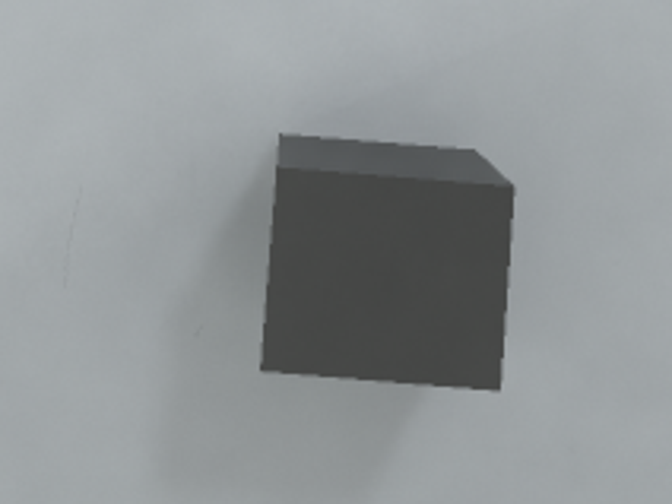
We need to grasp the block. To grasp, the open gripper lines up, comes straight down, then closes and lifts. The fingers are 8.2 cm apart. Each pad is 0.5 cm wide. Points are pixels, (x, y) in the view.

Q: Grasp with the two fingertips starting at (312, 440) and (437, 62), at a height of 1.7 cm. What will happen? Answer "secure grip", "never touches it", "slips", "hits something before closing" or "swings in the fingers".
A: secure grip
